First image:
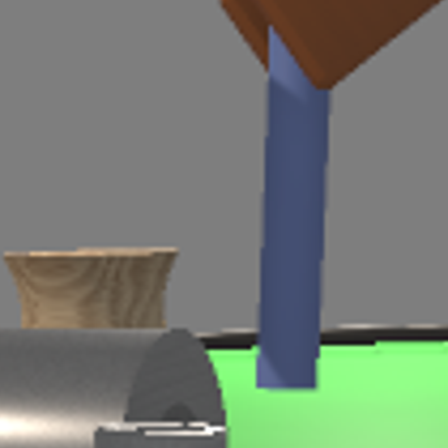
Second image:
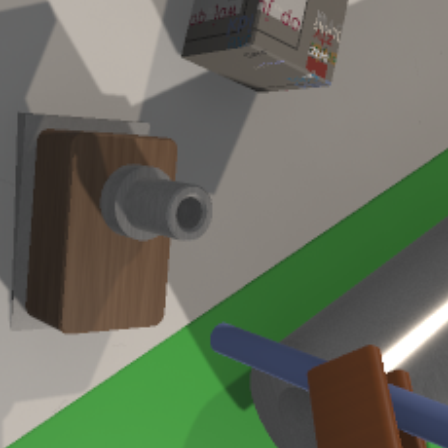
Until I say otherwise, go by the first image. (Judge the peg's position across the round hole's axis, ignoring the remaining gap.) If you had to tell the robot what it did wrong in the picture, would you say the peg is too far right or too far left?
I'd say it's too far right.

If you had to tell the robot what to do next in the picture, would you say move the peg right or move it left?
I'd say move it left.

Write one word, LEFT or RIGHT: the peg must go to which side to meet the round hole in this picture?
LEFT

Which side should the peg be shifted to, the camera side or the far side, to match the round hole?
The camera side, 22.0 mm.

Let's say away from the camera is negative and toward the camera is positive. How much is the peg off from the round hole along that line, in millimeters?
-22.0 mm
